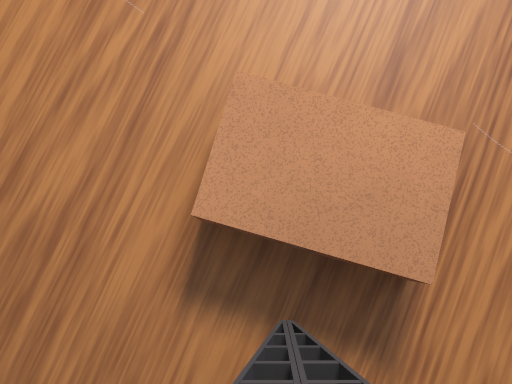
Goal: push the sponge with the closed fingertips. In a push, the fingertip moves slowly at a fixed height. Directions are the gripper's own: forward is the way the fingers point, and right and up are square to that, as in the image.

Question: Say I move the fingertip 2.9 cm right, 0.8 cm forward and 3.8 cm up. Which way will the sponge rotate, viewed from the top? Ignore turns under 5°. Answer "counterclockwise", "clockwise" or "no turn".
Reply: counterclockwise

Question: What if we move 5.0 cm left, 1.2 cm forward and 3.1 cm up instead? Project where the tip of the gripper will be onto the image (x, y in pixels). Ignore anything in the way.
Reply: (164, 252)
